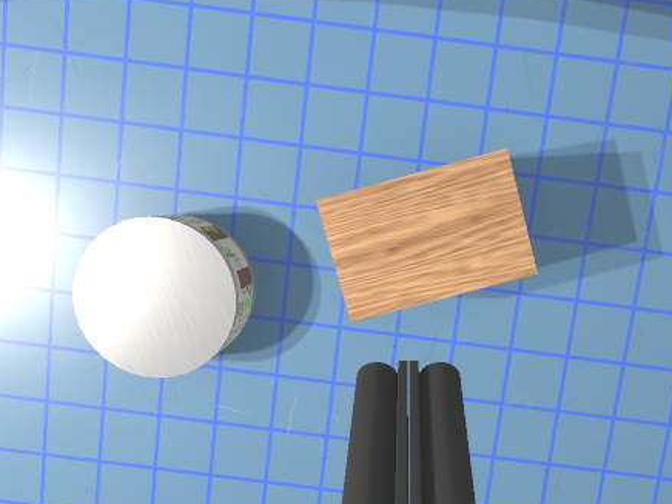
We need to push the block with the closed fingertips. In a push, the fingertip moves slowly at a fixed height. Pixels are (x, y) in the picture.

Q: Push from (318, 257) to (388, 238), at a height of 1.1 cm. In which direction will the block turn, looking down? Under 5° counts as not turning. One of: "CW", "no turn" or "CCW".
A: no turn
